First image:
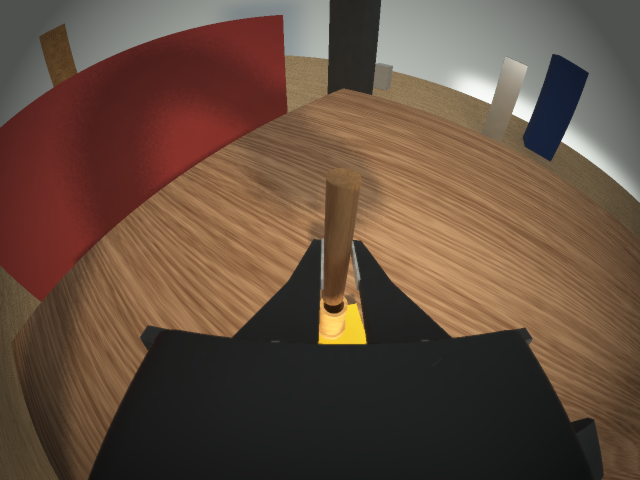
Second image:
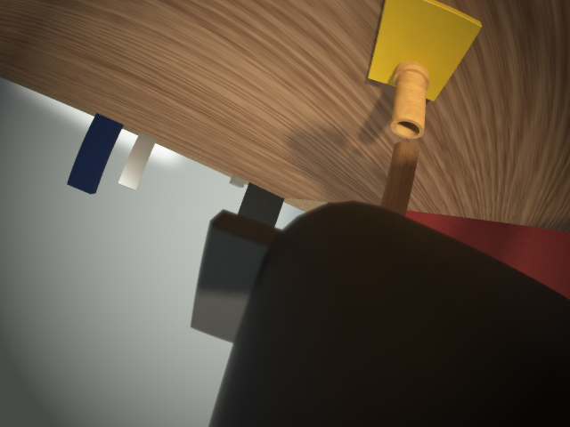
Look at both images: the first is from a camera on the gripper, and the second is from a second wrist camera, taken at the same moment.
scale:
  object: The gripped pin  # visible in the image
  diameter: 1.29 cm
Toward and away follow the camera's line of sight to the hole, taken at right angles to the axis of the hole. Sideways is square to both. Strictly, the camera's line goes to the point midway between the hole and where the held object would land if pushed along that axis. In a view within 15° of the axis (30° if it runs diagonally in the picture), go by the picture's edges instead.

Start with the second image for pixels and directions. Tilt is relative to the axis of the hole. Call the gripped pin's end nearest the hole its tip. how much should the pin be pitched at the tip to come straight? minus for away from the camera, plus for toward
-3°
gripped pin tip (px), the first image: [332, 296]
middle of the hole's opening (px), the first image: [333, 304]
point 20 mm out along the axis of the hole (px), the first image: [335, 289]
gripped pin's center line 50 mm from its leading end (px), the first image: [338, 239]
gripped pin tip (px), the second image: [406, 148]
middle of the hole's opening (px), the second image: [407, 129]
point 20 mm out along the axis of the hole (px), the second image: [402, 162]
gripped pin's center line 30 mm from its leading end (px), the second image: [393, 205]
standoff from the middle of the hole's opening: 11 mm
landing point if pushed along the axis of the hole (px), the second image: [409, 130]
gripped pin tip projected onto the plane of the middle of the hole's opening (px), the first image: [331, 304]
